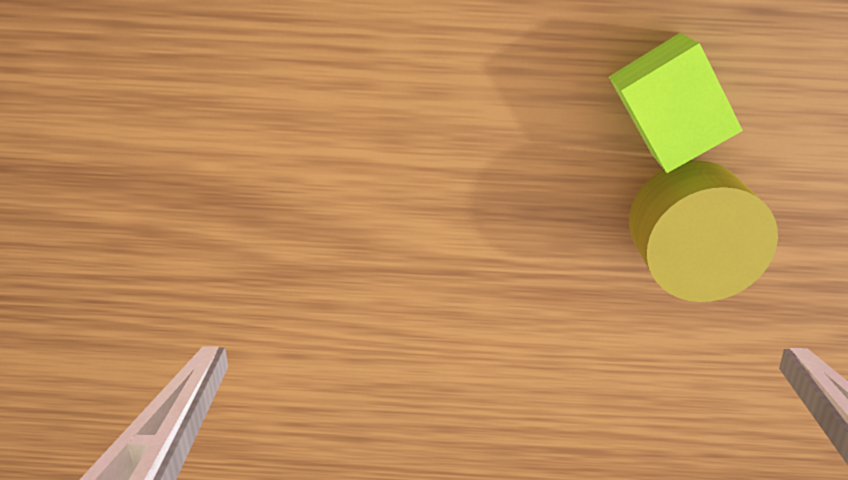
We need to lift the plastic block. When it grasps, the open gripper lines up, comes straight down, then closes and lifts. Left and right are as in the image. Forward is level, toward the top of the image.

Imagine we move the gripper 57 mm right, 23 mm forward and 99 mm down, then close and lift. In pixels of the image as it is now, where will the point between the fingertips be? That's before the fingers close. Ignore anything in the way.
(675, 95)

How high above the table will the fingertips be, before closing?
5 mm

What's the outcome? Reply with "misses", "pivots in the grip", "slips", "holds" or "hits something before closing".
holds

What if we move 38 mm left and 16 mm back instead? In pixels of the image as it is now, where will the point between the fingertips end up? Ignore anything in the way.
(297, 425)

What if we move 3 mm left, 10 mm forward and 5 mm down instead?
(481, 296)
